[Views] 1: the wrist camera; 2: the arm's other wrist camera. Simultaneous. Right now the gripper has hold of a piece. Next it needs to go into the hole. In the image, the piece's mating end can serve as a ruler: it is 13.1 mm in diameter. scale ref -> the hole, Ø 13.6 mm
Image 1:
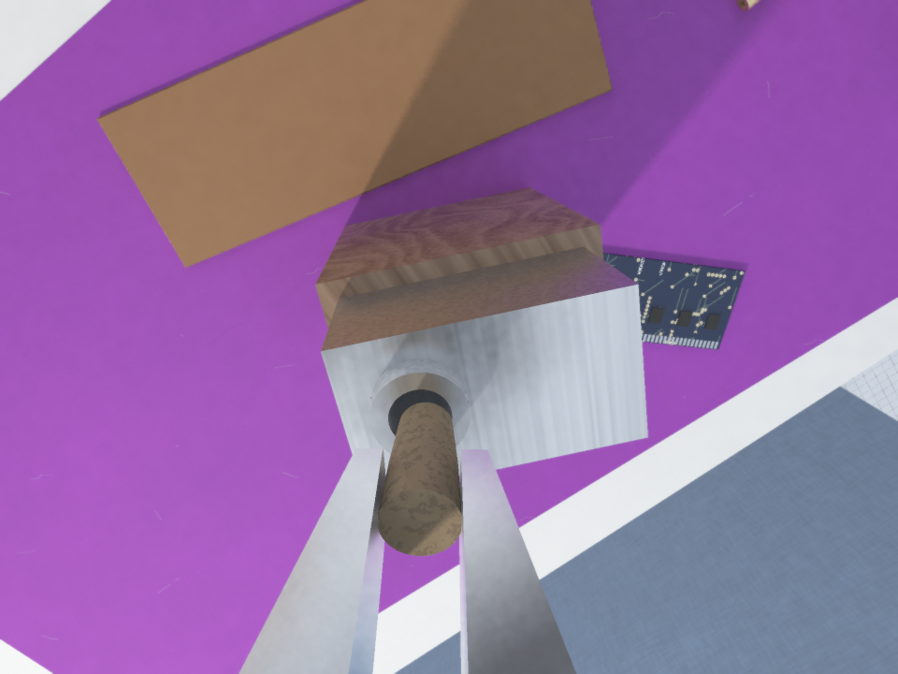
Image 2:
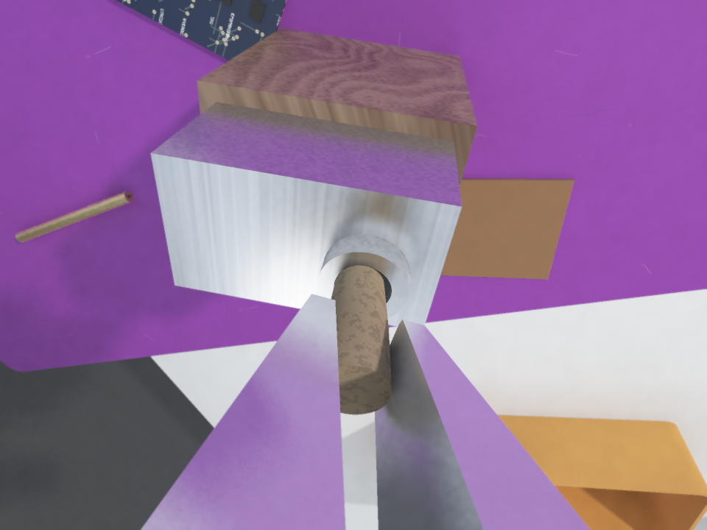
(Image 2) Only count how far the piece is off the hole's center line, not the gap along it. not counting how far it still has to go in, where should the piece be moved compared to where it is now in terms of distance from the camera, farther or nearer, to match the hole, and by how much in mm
farther, 1.7 mm

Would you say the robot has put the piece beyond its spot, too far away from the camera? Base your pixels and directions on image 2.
No

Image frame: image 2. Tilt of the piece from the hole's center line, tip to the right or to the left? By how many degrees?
5 deg left

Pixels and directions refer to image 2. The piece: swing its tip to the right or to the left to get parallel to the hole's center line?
Right

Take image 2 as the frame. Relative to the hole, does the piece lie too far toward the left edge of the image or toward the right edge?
It lies too far toward the left edge.

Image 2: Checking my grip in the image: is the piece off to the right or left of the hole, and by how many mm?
Left, 0.9 mm
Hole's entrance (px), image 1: (420, 418)
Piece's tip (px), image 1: (426, 425)
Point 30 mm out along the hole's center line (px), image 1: (426, 512)
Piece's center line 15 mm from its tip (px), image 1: (423, 469)
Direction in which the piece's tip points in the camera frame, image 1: [0.00, -0.39, 0.92]
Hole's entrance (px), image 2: (362, 289)
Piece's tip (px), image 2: (359, 284)
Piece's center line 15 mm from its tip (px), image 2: (356, 332)
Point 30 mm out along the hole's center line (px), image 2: (342, 397)
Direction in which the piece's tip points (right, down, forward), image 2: [0.06, -0.60, 0.80]
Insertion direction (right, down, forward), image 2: [0.14, -0.60, 0.79]
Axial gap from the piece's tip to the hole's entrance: 0.6 mm
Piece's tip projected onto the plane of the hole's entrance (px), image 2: (359, 283)
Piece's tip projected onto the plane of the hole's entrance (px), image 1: (425, 424)

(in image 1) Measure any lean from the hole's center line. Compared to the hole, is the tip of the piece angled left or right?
Right.
